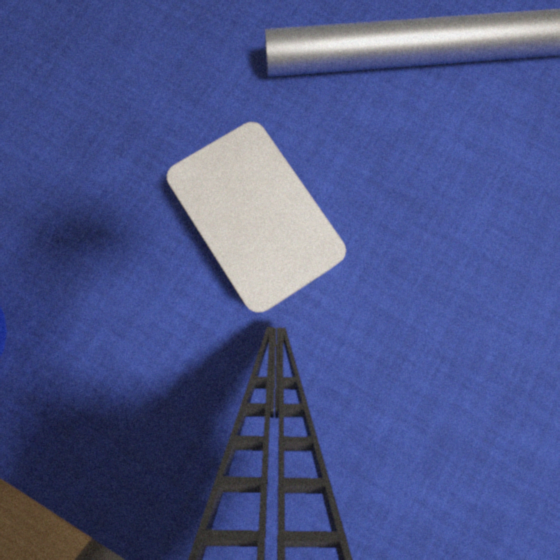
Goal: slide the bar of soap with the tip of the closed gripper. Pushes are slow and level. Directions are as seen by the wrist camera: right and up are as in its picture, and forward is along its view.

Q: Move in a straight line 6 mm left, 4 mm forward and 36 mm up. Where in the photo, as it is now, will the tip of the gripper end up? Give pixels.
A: (263, 257)

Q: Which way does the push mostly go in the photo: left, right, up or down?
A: up

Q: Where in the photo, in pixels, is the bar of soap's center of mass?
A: (257, 221)

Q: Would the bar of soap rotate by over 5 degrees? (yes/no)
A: no

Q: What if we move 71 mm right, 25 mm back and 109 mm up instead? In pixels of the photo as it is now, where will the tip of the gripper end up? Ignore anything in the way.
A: (460, 59)

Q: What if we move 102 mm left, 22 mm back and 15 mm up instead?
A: (14, 305)

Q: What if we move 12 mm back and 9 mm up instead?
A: (275, 316)

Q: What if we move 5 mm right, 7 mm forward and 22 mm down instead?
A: (286, 372)
